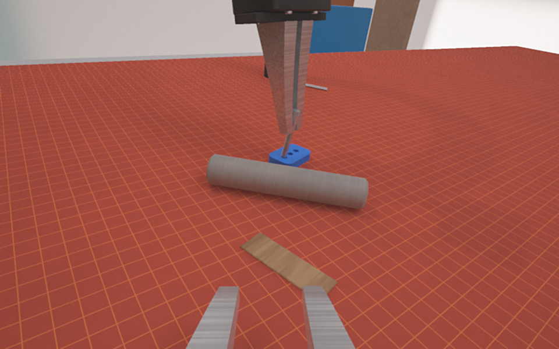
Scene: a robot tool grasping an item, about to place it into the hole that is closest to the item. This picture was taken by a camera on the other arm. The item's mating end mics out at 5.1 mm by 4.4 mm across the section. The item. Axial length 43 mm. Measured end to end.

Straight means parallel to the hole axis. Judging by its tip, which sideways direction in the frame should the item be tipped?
Right
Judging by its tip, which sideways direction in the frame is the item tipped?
Left
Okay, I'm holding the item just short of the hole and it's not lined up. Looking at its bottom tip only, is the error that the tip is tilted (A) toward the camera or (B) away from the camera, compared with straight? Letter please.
A
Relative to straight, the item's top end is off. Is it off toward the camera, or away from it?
away
